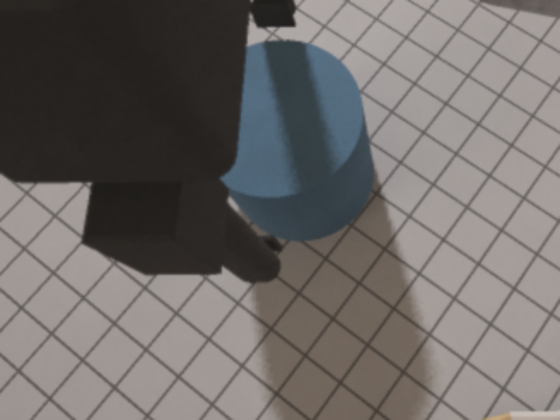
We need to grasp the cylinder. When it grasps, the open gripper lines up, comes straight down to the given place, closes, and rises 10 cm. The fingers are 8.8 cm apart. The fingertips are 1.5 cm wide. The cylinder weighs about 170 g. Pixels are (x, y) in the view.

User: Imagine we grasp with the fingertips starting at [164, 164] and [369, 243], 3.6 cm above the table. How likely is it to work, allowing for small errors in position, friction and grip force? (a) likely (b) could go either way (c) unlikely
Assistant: b
